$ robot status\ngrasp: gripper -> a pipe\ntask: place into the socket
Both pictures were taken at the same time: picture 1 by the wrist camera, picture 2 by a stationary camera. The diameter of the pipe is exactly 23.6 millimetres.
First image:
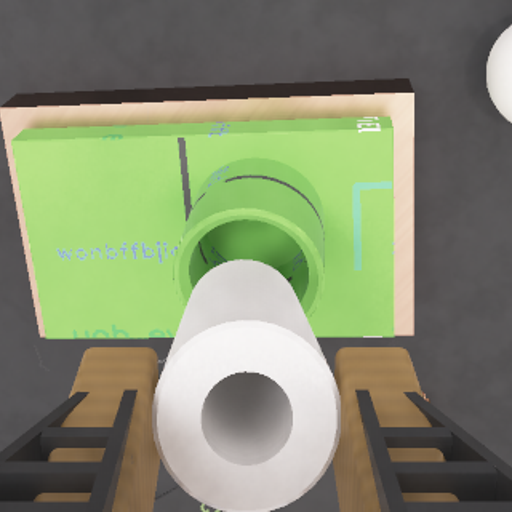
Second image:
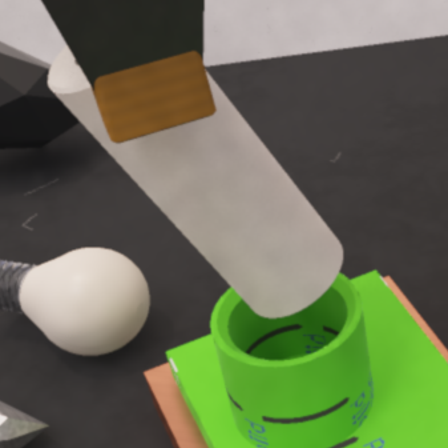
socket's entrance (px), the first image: (247, 278)
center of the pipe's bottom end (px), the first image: (243, 316)
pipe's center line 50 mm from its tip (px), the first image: (245, 382)
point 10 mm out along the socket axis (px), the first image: (243, 303)
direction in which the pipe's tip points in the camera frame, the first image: [-0.01, 0.05, 1.00]
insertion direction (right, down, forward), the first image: [0.09, -0.34, 0.94]
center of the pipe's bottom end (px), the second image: (295, 274)
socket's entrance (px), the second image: (286, 311)
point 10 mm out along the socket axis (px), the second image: (280, 277)
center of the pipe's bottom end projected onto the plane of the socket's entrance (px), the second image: (301, 306)
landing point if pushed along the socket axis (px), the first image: (247, 291)
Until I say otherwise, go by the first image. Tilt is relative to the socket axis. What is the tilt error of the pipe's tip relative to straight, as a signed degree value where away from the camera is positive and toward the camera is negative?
+23°
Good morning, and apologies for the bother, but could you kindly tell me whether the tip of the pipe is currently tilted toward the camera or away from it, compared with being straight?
Away
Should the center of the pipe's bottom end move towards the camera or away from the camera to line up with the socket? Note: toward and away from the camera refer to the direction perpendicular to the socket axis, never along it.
towards
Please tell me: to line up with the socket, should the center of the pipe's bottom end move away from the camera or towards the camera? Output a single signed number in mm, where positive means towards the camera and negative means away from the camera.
3
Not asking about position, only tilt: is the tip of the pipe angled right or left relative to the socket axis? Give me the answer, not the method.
left
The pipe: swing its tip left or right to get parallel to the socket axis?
right
